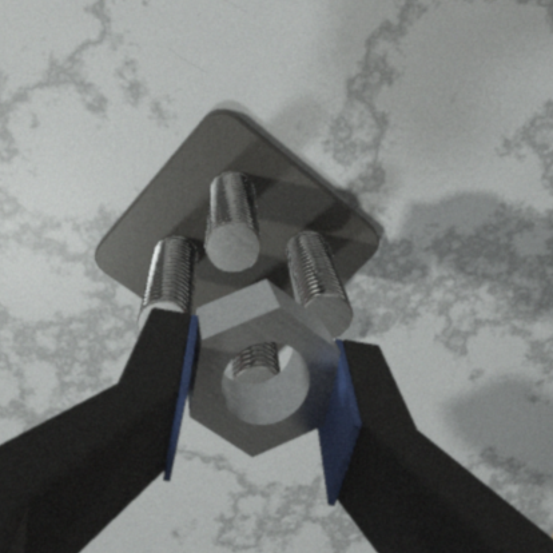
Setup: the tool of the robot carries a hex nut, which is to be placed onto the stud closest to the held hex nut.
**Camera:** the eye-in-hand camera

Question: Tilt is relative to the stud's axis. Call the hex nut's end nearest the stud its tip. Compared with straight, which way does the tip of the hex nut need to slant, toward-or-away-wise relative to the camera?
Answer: Toward the camera
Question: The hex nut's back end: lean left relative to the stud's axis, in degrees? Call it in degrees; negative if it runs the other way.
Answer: -7
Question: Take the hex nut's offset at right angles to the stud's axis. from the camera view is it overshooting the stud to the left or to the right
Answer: to the right
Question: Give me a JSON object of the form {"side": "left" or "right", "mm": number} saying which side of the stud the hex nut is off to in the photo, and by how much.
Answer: {"side": "right", "mm": 4.0}
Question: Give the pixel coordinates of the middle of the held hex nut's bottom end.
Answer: (253, 347)
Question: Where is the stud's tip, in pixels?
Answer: (233, 248)
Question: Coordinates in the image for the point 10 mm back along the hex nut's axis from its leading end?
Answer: (262, 373)
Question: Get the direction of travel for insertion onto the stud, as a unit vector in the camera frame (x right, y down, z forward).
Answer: [-0.03, -0.30, 0.95]
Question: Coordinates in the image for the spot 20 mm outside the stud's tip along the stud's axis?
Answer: (233, 284)
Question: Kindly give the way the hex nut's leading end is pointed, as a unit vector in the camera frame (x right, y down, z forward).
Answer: [-0.16, -0.17, 0.97]
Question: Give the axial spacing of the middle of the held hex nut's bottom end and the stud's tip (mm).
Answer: 45.8 mm
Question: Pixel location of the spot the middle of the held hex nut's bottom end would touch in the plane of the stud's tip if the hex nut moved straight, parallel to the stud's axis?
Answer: (247, 247)
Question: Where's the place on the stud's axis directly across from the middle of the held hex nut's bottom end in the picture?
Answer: (234, 347)
